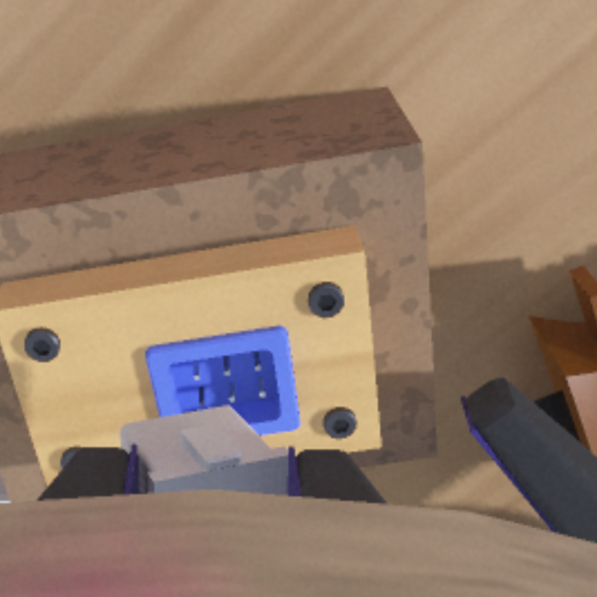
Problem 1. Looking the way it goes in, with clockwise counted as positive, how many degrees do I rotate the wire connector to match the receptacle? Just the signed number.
-10

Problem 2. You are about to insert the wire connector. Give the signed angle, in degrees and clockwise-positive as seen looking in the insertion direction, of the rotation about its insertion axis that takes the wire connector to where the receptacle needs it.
-10°

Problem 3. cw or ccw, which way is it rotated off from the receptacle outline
cw

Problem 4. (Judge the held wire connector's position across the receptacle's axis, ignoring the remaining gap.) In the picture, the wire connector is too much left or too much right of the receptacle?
Too much left

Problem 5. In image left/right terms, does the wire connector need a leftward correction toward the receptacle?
No

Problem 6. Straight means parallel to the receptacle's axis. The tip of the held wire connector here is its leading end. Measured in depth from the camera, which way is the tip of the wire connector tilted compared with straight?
Away from the camera

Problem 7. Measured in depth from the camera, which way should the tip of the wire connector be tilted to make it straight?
Toward the camera

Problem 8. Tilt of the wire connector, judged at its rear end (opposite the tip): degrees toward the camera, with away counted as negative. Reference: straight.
6°

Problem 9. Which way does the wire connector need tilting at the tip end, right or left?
Right

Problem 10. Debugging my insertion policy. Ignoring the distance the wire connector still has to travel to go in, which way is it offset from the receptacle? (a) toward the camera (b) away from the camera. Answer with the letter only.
a
